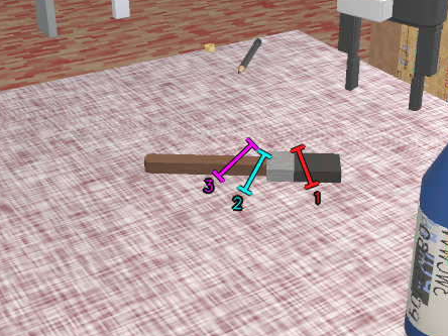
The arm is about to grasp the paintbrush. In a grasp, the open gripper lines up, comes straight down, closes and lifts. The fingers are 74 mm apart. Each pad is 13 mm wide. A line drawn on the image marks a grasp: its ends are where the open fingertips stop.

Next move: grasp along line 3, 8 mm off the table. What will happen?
It's held firmly, and lifts cleanly.
